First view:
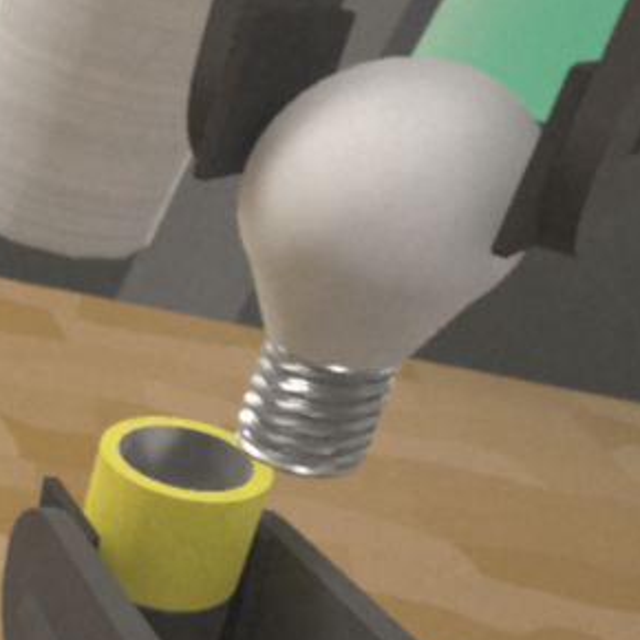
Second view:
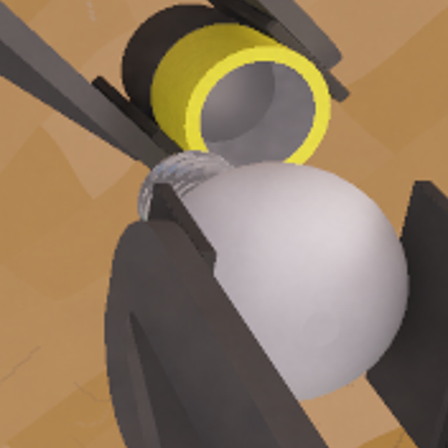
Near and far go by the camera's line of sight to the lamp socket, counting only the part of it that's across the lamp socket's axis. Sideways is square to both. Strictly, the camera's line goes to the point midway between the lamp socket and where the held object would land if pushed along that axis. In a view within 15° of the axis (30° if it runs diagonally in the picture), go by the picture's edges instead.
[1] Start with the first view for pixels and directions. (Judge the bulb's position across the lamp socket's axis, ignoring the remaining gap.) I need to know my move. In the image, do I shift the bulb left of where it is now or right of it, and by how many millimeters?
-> Left of it, 9.4 mm

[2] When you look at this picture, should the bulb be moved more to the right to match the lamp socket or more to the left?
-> left

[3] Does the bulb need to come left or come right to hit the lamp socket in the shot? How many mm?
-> Left, 9.4 mm

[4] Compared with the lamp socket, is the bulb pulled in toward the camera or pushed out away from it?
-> Pushed out
